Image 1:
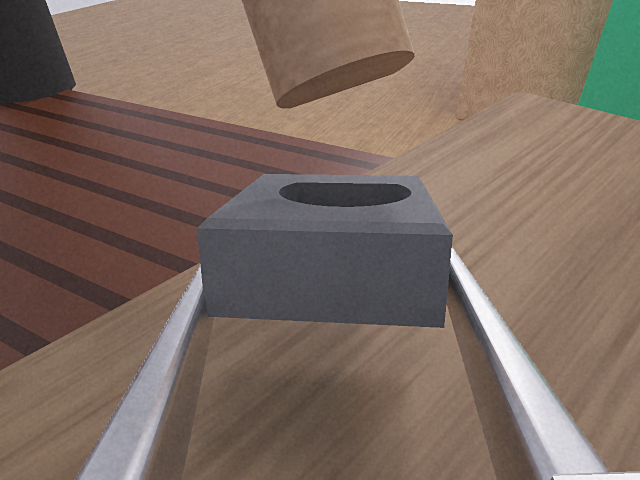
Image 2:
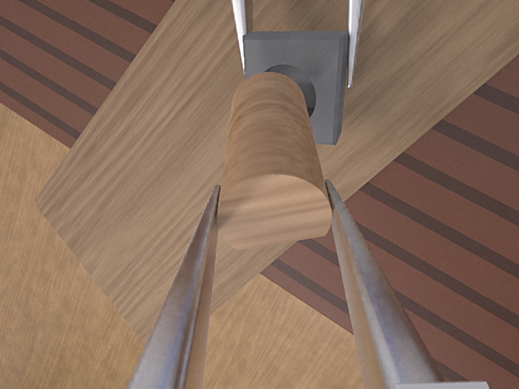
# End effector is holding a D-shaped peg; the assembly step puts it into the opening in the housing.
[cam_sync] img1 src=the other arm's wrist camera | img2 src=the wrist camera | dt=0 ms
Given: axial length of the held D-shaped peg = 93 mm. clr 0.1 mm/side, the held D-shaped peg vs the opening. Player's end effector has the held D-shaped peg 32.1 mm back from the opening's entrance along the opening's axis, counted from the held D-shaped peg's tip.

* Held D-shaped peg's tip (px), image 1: [344, 82]
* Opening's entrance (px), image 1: [344, 190]
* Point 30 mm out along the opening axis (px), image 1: [345, 90]
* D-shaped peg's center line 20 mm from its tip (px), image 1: [322, 12]
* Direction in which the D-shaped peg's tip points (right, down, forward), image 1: [0.31, 0.94, 0.12]
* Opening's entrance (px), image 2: [284, 98]
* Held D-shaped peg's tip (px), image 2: [268, 108]
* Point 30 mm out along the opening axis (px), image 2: [269, 111]
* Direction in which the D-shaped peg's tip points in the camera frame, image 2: [0.00, -0.62, 0.78]
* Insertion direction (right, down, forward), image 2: [0.33, -0.48, 0.81]
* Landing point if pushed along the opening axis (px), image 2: [284, 94]
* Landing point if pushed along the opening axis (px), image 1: [343, 192]
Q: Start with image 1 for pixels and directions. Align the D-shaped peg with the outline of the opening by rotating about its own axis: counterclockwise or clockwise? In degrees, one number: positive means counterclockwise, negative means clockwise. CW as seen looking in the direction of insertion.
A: -10
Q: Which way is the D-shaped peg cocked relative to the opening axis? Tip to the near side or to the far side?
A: Near side
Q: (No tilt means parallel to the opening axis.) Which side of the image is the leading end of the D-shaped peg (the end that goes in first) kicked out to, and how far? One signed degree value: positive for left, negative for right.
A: -18°
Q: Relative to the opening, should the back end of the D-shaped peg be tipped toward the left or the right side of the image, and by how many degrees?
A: Toward the right side, 18 degrees
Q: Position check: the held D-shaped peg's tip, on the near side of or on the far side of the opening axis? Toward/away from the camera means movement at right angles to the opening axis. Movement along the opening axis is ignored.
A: Near side
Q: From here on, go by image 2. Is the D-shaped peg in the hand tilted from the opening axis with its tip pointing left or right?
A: Left
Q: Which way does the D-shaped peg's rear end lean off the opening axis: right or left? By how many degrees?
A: Right, 19°
